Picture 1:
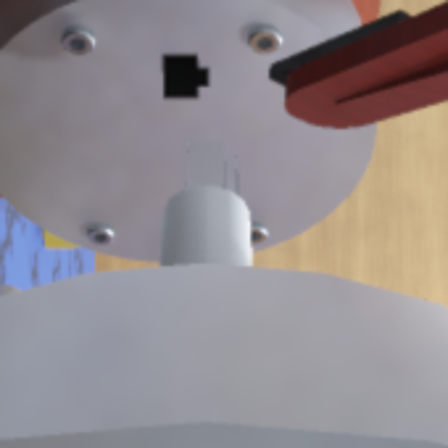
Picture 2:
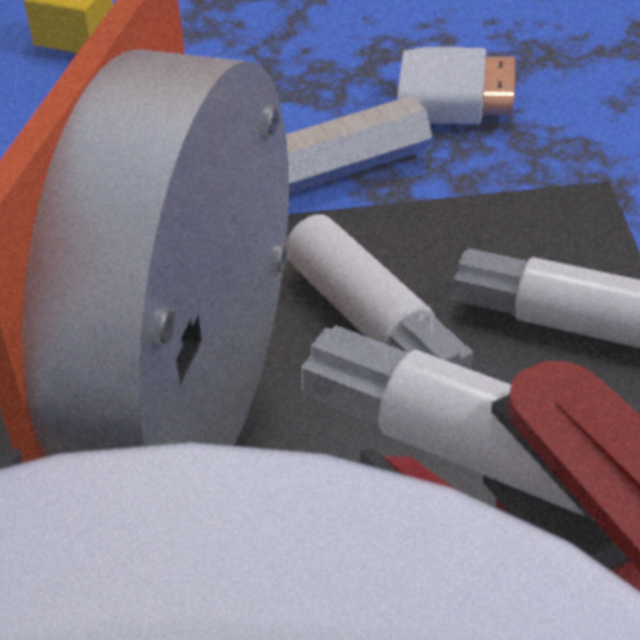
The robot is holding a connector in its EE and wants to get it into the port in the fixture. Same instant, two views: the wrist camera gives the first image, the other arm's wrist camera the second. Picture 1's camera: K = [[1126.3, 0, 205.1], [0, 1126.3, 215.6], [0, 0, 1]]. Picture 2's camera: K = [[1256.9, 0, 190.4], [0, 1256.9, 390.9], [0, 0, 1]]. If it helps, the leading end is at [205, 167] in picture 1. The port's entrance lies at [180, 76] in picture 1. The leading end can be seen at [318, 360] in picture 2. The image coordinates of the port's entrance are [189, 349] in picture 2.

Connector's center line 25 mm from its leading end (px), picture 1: [205, 256]
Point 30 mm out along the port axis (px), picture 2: [353, 379]
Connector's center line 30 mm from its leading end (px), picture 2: [483, 424]
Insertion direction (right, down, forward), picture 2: [-0.94, -0.18, 0.30]
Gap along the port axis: 24 mm
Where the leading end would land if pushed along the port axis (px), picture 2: [184, 335]
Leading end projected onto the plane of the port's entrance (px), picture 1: [204, 72]
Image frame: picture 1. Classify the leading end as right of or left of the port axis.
Right
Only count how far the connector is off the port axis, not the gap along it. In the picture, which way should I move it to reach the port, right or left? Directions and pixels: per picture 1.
left
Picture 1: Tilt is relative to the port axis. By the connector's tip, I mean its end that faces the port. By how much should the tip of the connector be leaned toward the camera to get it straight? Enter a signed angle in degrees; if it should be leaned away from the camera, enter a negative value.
14°
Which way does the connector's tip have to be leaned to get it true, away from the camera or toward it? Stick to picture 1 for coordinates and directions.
Toward
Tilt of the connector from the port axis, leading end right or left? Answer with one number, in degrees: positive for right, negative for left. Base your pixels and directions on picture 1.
1
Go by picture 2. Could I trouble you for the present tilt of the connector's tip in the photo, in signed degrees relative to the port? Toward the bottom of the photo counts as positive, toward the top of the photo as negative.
-10°
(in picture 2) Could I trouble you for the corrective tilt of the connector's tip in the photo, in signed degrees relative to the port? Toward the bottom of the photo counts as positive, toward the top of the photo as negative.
+10°
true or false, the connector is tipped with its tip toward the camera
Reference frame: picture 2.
false
